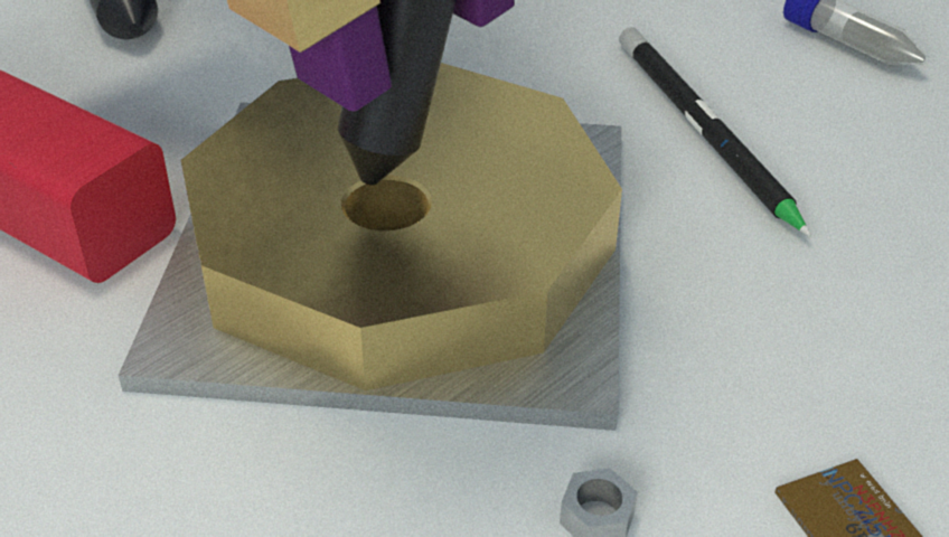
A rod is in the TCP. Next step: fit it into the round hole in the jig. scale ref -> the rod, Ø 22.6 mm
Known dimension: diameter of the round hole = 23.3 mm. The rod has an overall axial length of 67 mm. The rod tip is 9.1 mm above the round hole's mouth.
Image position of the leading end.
(369, 180)
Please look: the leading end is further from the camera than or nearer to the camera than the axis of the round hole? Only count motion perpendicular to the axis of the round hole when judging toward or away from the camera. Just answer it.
nearer
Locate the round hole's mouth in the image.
(386, 202)
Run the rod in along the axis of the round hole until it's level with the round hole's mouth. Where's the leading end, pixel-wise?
(370, 207)
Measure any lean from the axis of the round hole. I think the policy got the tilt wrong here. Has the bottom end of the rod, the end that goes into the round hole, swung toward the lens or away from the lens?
toward
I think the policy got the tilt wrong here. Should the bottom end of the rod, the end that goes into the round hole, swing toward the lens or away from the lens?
away
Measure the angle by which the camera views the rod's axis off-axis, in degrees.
65
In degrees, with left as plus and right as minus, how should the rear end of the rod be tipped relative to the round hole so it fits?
+15°
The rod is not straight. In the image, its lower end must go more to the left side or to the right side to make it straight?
right
